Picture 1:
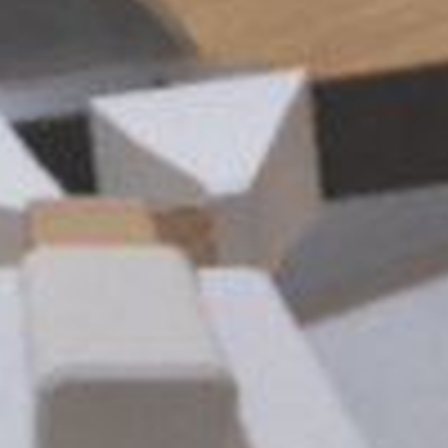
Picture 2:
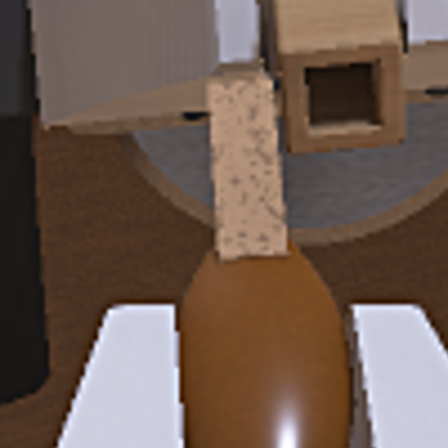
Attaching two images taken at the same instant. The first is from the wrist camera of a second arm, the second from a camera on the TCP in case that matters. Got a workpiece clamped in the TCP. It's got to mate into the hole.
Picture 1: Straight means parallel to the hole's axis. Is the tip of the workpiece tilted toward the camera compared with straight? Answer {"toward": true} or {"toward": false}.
{"toward": true}
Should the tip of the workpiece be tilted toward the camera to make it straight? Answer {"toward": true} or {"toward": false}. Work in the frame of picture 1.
{"toward": false}
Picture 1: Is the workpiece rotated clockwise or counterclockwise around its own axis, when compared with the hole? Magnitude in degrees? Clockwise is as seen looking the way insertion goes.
2 deg clockwise
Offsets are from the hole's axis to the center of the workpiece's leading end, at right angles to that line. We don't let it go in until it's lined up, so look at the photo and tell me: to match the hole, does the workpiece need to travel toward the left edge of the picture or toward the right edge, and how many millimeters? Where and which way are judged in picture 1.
Toward the left edge, 8.2 mm
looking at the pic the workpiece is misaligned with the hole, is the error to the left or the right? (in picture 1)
to the right
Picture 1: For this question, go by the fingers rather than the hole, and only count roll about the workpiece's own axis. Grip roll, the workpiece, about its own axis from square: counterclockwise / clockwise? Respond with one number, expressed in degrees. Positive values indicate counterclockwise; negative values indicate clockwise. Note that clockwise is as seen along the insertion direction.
6
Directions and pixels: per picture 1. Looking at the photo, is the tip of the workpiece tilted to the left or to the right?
To the right.
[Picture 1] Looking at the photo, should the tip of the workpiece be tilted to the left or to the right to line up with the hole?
To the left.
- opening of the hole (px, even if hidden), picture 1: (83, 253)
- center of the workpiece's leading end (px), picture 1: (182, 236)
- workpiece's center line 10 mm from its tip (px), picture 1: (165, 236)
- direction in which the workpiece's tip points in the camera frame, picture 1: [0.01, 0.09, -1.00]
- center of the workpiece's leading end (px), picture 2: (240, 101)
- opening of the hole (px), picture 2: (343, 98)
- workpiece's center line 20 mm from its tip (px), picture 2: (255, 294)
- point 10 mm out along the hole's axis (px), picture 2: (351, 158)
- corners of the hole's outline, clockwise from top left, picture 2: (304, 70), (378, 62), (381, 126), (309, 134)
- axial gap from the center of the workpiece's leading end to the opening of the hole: 1.0 mm
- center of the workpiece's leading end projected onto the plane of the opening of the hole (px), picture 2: (240, 96)
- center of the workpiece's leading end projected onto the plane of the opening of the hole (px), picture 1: (183, 240)
